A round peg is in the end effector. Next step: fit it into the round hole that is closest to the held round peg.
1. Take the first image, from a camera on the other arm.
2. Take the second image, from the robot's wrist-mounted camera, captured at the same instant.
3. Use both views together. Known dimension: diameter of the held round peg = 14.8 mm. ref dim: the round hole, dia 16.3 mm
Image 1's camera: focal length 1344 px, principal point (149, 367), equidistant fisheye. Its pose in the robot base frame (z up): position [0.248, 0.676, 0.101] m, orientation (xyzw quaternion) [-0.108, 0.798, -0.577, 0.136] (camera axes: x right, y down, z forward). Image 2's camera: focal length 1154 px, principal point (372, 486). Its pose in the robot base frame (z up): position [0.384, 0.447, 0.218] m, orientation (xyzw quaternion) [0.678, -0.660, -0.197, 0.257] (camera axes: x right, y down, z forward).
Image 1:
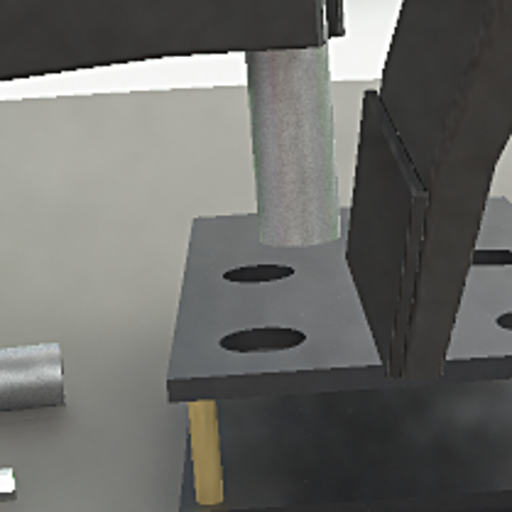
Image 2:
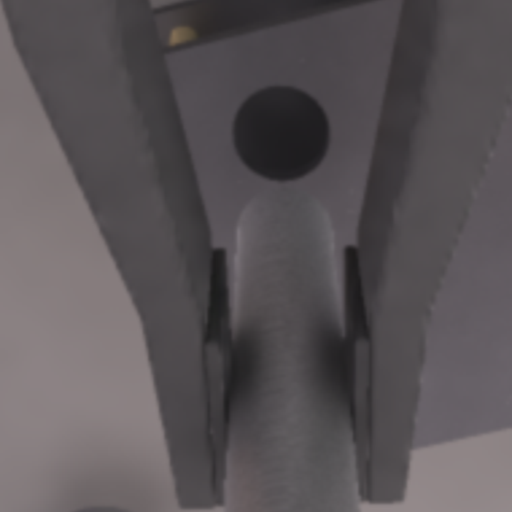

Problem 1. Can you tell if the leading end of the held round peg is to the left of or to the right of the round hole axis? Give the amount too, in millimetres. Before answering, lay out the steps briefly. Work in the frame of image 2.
Tip at (284, 232), round hole at (281, 134)
Gap along the axis ≈ 19.3 mm
Pushed straight in, it lands at (283, 183)
Its miss has a component of 0.8 px to the right
Scale that way ≈ 5.96 px/mm
Offset = 0.8 / 5.96 = 0.1 mm
So: 0.1 mm right

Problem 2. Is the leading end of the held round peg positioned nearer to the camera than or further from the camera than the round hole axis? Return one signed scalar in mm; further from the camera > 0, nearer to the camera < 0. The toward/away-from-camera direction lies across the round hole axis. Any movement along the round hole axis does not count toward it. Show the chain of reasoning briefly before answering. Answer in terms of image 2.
Image 2: tip at (284, 232), round hole at (281, 134)
Image 1: tip at (300, 237), round hole at (262, 339)
Let g be the gap along the axis, d the offset away from image 2's camera, and s the offset to the right in image 2
s ≈ 0.1 mm
In image 2 it looks 14.7 mm out along the axis: 0.35 g + 0.94 d = 14.7
In image 1 it looks 18.0 mm out along the axis: 0.96 g - 0.07 d + 0.28 s = 18.0
Solving: g = 19.3 mm, d = 8.4 mm
So: +8.4

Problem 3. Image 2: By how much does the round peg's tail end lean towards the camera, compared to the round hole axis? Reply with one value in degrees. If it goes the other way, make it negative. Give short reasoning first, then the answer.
If it were straight, the round peg would be seen about 25° from end-on
It's seen about 25° from end-on
Its tail end leans 25 - 25 = 0°
So: 0
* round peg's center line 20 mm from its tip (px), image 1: (292, 127)
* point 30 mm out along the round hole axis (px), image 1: (250, 180)
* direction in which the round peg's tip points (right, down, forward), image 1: [0.09, 0.95, 0.30]
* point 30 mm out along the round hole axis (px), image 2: (283, 210)
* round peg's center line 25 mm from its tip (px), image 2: (287, 309)
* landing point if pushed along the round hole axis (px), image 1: (307, 339)
